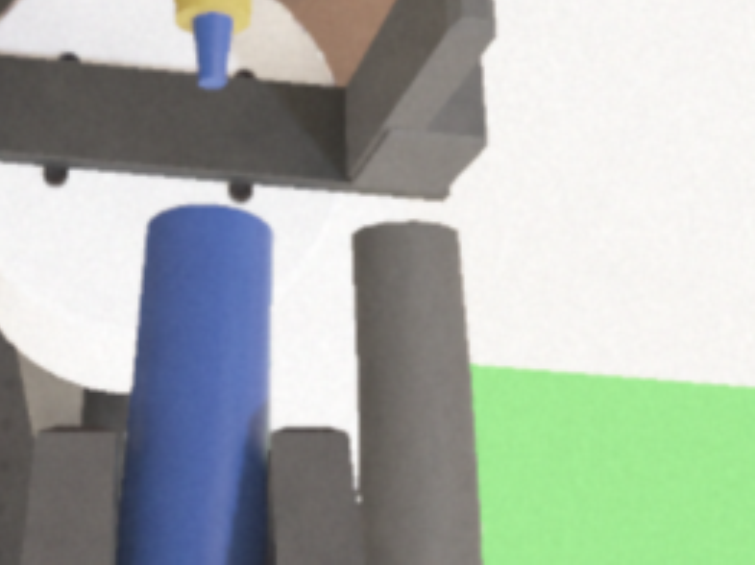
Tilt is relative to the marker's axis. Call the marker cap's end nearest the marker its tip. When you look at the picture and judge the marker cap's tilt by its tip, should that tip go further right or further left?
The tip should go further left.
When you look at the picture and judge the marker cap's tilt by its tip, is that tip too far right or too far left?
The tip is too far right.
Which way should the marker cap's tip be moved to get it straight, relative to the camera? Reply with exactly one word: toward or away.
toward
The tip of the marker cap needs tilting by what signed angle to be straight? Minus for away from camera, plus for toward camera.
+8°
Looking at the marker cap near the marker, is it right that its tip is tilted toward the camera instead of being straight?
No
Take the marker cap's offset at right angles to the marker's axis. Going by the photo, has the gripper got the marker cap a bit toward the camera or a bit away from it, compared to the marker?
A bit toward the camera, 5.4 mm.
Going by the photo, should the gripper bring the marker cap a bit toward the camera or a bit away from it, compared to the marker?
A bit away from the camera, 5.4 mm.
